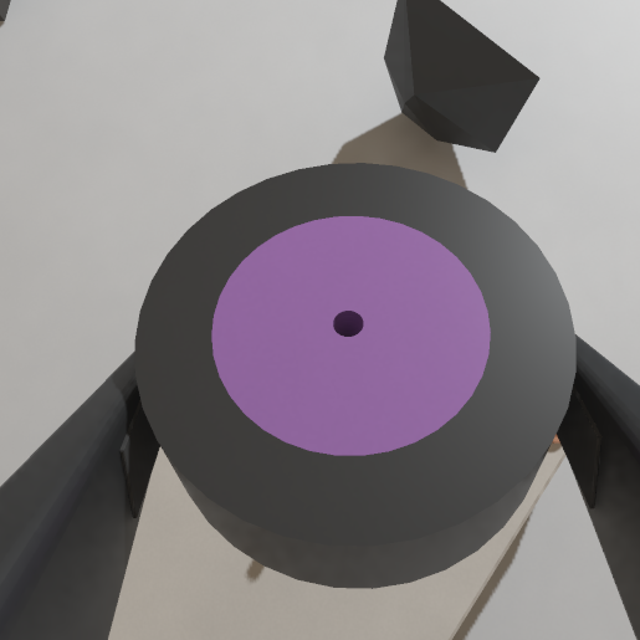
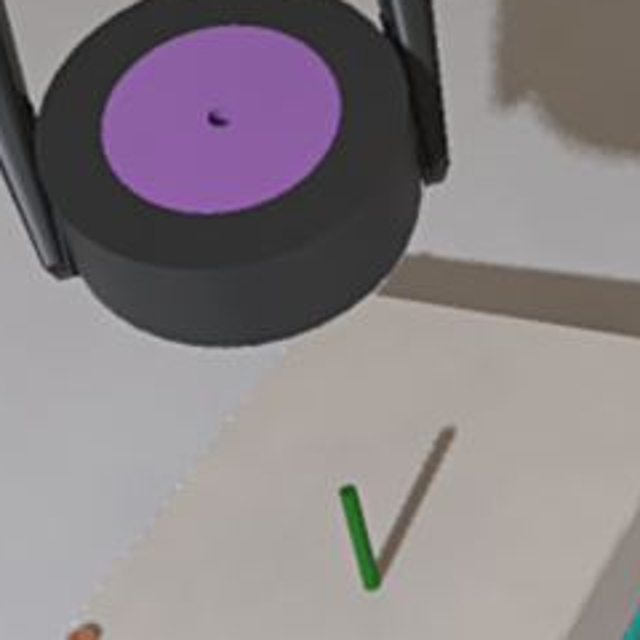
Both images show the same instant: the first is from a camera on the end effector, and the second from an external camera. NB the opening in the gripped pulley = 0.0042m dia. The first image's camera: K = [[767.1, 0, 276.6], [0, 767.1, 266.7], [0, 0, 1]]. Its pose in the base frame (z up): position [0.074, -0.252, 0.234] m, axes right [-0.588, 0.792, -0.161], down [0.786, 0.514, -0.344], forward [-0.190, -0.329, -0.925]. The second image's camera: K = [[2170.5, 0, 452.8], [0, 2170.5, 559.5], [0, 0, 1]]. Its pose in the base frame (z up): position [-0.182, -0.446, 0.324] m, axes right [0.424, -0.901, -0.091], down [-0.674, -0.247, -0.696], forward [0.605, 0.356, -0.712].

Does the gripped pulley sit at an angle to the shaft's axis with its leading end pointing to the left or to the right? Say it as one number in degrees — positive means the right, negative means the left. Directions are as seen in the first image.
0

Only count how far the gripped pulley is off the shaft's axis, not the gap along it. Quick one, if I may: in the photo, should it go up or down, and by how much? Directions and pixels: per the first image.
Up, 6 mm

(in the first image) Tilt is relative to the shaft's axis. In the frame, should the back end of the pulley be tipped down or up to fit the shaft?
down

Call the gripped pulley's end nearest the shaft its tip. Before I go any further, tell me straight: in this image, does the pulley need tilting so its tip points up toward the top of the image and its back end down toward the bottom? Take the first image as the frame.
Yes
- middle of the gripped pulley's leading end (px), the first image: (351, 393)
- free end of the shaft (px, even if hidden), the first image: (333, 407)
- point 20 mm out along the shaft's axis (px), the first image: (330, 395)
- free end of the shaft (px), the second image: (347, 490)
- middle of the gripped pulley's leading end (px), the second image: (244, 202)
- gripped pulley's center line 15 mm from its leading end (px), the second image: (228, 143)
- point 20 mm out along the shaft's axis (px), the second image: (326, 407)
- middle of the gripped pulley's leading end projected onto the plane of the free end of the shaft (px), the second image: (318, 477)
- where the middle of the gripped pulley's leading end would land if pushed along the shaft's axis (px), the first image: (353, 432)
